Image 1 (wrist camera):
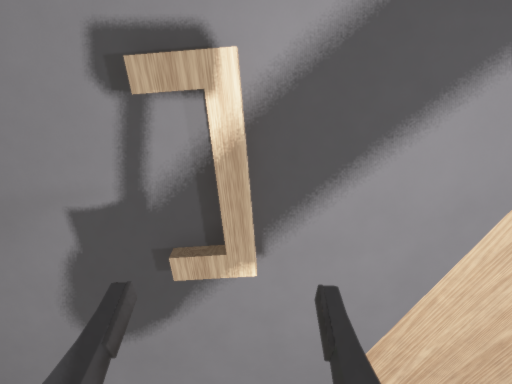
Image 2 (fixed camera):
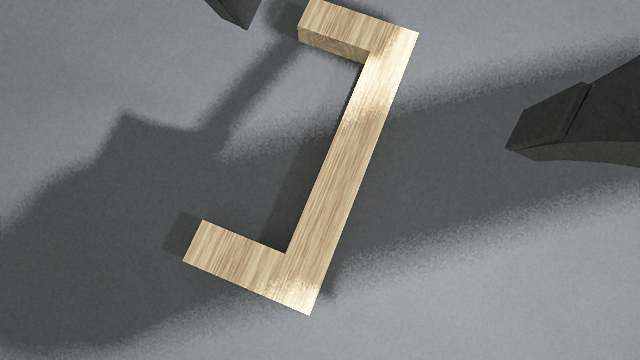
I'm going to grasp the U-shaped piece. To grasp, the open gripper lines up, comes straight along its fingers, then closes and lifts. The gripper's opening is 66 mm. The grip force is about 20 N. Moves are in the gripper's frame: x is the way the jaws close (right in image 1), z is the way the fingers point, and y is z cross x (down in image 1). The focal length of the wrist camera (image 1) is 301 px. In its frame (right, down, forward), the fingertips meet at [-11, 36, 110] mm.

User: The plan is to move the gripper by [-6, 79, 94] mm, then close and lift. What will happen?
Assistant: A finger hits the U-shaped piece on the way in.

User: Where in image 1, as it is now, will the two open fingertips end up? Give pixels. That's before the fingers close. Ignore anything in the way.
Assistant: [190, 243] and [276, 244]

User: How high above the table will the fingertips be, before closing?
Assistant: -9 mm

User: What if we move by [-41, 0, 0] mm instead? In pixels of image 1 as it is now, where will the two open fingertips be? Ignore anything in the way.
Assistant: [23, 287] and [204, 289]
